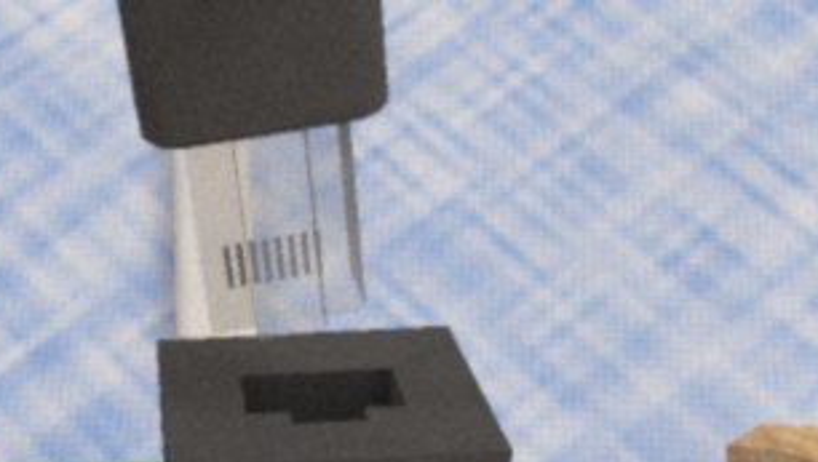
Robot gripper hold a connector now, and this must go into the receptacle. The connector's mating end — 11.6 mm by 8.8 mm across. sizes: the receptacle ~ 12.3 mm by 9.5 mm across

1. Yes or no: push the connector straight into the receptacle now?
No. Tilt the connector's rear end 6° right and 5° away from the camera, pivoting on its tip. Twist it 2° clockwise, as seen from its rear end. Shift the connector 3 mm right and 1 mm away from the camera. Then slide it straight in.
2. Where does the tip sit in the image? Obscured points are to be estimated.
(283, 304)
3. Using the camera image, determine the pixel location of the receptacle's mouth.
(321, 390)
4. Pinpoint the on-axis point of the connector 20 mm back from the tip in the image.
(250, 34)
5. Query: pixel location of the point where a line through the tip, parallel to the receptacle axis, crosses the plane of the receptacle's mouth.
(284, 394)
